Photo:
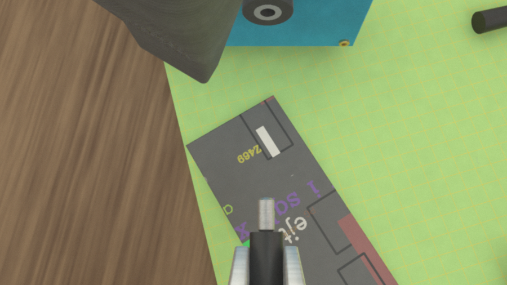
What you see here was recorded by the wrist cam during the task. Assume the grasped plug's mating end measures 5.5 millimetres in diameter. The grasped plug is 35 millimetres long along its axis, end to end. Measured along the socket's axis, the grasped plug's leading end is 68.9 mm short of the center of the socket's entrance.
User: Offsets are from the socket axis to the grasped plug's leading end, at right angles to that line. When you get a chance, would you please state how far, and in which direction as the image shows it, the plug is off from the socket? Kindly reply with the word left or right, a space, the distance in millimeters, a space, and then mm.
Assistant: left 0.8 mm
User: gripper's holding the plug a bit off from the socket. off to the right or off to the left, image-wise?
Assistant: to the left
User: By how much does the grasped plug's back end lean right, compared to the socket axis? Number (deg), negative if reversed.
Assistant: 0
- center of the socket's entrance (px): (267, 12)
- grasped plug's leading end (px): (266, 198)
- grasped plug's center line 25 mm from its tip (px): (266, 278)
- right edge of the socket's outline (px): (275, 12)
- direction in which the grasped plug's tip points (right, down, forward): [0.00, -0.96, 0.27]
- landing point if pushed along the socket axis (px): (265, 14)
